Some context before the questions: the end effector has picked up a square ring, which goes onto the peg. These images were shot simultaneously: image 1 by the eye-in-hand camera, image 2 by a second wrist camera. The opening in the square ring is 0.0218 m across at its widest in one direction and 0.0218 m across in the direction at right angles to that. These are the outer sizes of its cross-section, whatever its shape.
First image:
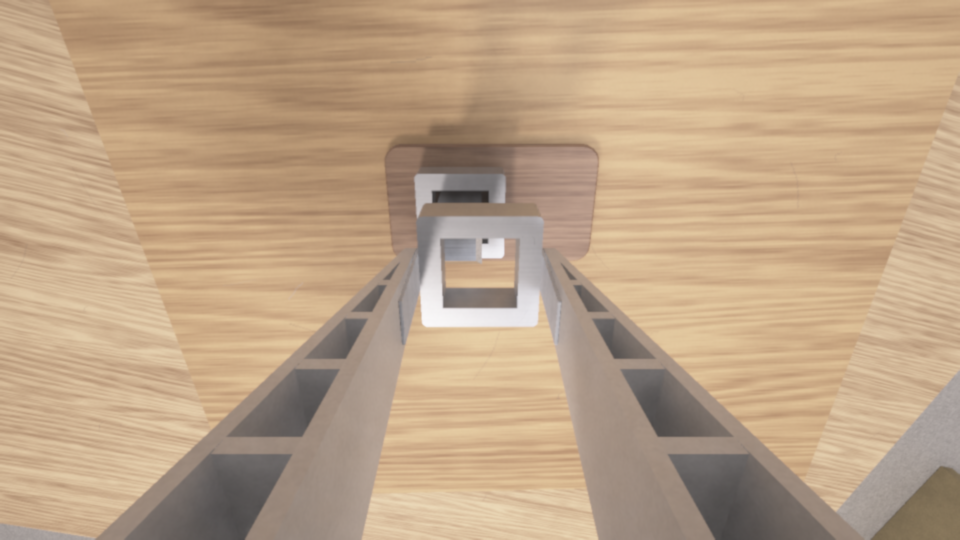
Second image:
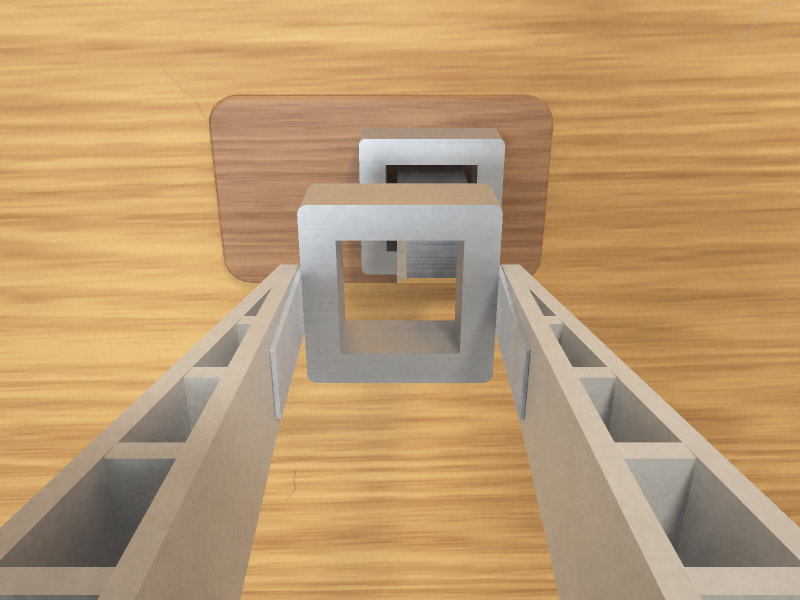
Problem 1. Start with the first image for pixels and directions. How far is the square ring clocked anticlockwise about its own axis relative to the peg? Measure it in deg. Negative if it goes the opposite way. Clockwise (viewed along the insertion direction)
0
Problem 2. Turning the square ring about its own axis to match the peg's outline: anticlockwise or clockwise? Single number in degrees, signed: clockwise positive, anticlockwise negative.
0
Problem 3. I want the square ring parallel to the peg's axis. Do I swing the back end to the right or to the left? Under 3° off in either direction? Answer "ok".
ok
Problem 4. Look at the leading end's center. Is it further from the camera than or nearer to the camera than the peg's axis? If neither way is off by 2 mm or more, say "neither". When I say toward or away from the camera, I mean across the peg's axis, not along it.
neither
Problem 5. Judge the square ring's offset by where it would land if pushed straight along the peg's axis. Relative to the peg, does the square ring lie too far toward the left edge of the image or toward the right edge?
It lies too far toward the right edge.
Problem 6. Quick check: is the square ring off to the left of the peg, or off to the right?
It's off to the right.
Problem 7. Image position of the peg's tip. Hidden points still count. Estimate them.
[457, 244]
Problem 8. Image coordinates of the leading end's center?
[480, 256]
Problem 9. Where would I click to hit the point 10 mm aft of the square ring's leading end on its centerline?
[480, 269]
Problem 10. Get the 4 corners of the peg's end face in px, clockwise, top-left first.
[438, 226], [475, 226], [475, 260], [439, 260]
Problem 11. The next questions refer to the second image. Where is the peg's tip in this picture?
[436, 250]
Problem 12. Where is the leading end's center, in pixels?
[399, 269]
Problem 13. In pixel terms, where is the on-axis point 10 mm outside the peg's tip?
[438, 268]
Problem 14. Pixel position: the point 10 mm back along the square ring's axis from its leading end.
[399, 290]
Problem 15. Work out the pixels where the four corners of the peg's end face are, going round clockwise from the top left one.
[406, 222], [467, 222], [464, 277], [406, 277]
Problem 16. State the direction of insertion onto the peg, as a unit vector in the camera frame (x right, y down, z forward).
[0.00, -0.42, 0.91]
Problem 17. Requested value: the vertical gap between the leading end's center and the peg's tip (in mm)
10.6
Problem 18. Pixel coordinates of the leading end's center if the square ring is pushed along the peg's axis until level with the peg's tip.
[399, 250]
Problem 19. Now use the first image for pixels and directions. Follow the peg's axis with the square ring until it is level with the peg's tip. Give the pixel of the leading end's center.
[480, 243]
